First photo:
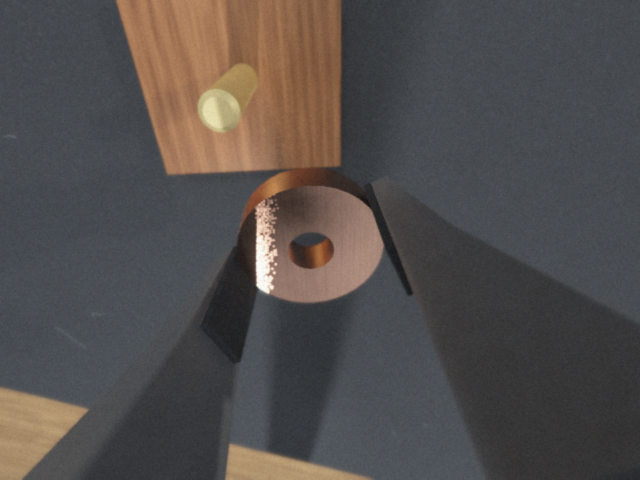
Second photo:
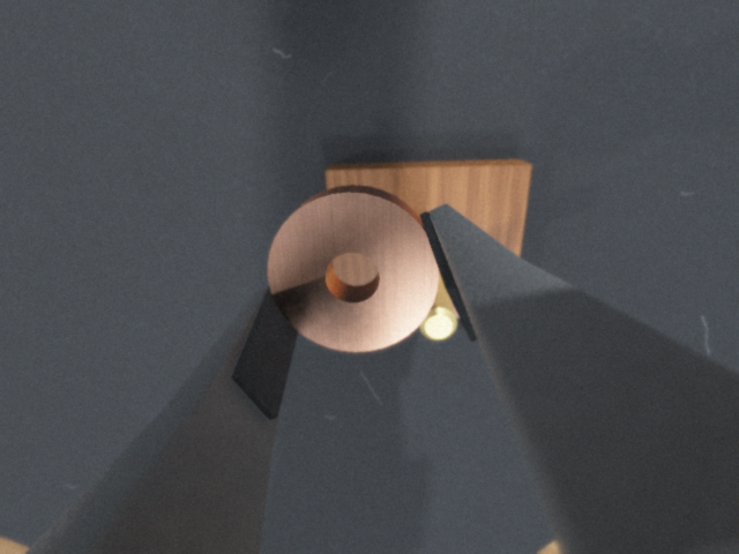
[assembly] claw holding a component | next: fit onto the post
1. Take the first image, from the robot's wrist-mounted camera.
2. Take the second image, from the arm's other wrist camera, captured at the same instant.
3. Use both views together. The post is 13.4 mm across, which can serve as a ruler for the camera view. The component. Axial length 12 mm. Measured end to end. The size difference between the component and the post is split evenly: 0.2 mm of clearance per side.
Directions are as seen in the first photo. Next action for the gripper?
Move the component 35 mm left and 24 mm toward the camera. Then push it straight on.
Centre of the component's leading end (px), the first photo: [309, 229]
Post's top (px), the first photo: [218, 112]
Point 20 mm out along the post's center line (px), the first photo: [204, 131]
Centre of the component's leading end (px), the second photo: [356, 263]
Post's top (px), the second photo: [438, 326]
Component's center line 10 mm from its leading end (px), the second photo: [353, 276]
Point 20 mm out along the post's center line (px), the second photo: [446, 360]
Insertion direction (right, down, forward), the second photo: [0.03, -0.41, 0.91]
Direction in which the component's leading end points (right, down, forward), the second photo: [0.05, -0.37, 0.93]
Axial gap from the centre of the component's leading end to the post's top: 20 mm
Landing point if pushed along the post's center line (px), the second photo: [359, 240]
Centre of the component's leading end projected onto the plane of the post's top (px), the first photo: [307, 201]
